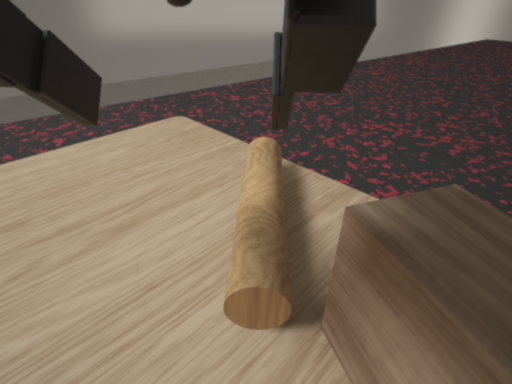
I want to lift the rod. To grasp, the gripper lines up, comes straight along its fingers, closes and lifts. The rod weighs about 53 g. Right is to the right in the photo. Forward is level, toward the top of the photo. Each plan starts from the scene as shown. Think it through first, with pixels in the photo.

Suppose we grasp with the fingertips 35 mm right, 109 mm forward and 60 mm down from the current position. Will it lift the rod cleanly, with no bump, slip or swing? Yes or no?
Open fingertips: (227, 137) and (309, 138)
Their height above the table: 29 mm
Way in: clear.
The fingers overlap it by 8 mm from their tips.
They meet a corner or a slope.
That's too steep for friction to hold.
Answer: No

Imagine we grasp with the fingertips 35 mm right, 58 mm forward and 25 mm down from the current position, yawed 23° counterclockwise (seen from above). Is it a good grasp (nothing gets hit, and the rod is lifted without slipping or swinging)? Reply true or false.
Open fingertips: (217, 122) and (320, 110)
Their height above the table: 64 mm
Way in: clear.
Between the pads: nothing. They close 38 mm to the side of it.
Answer: false

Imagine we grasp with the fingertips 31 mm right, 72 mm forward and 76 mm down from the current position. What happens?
Open fingertips: (218, 179) and (308, 181)
Their height above the table: 13 mm
Way in: clear.
The fingers overlap it by 34 mm from their tips.
Width at the pads: 27 mm
Once gripped, the pads press on it head-on.
Weight: about 53 g
Center of mass: (261, 205)
The pads can hold that.
Answer: It's held firmly, and lifts cleanly.

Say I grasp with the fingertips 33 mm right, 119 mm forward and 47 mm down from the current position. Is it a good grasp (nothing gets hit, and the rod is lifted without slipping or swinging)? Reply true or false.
Open fingertips: (224, 116) and (305, 118)
Their height above the table: 42 mm
Way in: clear.
Between the pads: nothing. They close 9 mm to the side of it.
Answer: false

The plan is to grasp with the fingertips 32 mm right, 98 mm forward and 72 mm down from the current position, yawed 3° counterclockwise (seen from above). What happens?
Open fingertips: (222, 158) and (304, 159)
Their height above the table: 17 mm
Way in: clear.
The fingers overlap it by 28 mm from their tips.
Width at the pads: 27 mm
Once gripped, the pads press on it head-on.
Weight: about 53 g
Center of mass: (261, 205)
The pads can hold that.
Answer: It's held firmly, and lifts cleanly.

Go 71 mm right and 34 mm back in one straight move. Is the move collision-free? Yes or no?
Path of the gripper's tip: (185, 103) to (421, 142)
Height above the table: 89 mm to 89 mm
Nothing is in the way.
Answer: Yes

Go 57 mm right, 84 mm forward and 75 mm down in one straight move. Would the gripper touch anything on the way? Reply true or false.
Path of the gripper's tip: (185, 103) to (297, 171)
Height above the table: 89 mm to 14 mm
After 110 mm, a finger hits the rod at (243, 178).
Answer: true
